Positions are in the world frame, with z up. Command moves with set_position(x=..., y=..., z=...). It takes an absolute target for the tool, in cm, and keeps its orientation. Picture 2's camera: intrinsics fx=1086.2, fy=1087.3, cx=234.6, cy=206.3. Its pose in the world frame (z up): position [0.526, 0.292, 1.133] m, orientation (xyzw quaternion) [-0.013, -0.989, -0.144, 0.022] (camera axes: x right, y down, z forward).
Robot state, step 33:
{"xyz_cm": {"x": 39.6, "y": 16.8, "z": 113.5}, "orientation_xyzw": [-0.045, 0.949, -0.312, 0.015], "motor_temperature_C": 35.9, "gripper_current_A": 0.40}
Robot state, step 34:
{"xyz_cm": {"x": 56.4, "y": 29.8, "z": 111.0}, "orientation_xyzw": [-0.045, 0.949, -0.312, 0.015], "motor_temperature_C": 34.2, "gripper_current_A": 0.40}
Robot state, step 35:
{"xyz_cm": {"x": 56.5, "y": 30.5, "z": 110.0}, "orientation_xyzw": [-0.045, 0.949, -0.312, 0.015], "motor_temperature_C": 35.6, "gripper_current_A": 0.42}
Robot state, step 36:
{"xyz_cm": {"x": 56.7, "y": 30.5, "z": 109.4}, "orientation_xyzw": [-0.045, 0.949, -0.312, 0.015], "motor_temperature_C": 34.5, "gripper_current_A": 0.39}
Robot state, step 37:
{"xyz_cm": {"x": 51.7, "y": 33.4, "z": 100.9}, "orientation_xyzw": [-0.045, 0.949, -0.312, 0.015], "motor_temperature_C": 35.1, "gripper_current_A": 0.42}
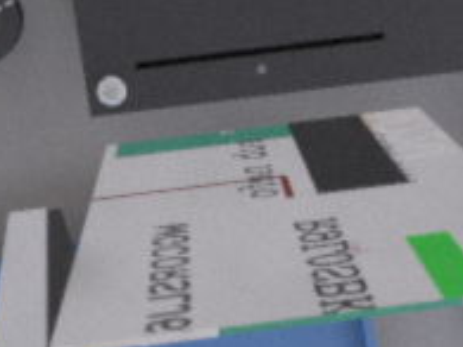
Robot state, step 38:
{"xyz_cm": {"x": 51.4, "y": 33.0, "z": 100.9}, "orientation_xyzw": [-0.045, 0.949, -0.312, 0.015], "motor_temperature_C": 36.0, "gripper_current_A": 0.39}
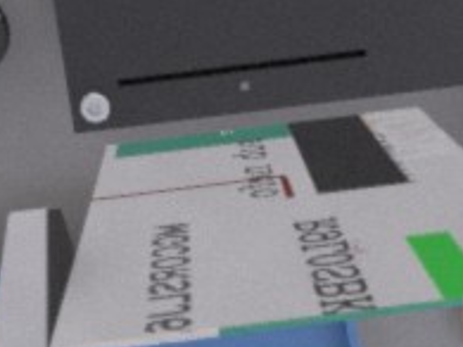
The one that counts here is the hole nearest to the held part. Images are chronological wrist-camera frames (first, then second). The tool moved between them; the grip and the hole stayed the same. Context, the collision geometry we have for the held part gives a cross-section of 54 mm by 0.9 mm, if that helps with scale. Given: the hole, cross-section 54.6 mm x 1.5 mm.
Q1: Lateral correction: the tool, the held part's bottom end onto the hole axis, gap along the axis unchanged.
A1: set_position(x=51.5, y=32.8, z=100.9)
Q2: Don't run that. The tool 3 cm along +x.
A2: set_position(x=54.4, y=33.0, z=100.9)
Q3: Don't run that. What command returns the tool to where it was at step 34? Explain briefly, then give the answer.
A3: Now at {"x": 51.4, "y": 33.0, "z": 100.9}
Move by {"x": 5.0, "y": -3.2, "z": 10.1}
x: 51.4 + 5.0 = 56.4
y: 33.0 - 3.2 = 29.8
z: 100.9 + 10.1 = 111.0
Answer: set_position(x=56.4, y=29.8, z=111.0)
